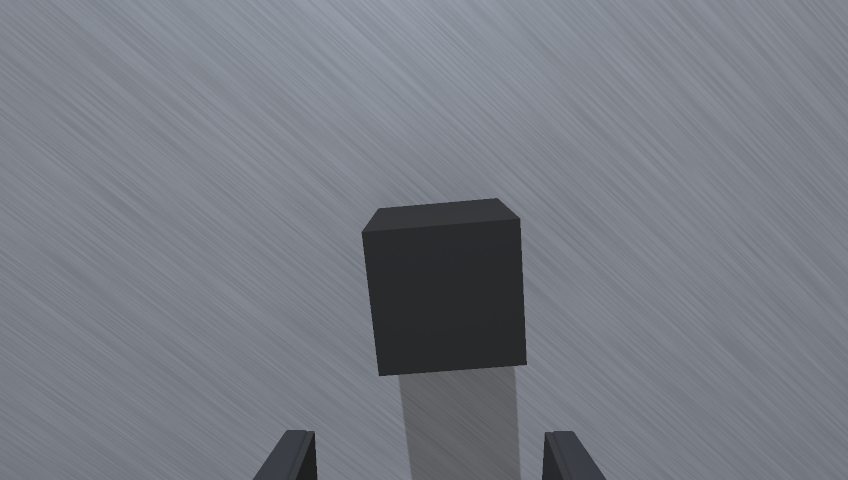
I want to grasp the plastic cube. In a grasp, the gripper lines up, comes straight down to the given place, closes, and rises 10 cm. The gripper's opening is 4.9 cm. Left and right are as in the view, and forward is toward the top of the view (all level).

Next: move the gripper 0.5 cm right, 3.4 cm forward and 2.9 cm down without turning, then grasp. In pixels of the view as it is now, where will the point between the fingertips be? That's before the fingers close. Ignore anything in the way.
(447, 280)

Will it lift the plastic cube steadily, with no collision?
Yes
